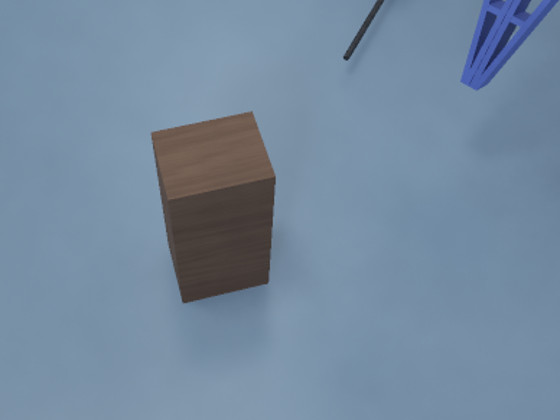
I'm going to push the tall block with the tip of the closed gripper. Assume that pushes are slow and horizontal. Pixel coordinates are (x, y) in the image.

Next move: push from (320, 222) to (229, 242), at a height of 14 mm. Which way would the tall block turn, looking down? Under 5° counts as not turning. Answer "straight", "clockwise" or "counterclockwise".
straight
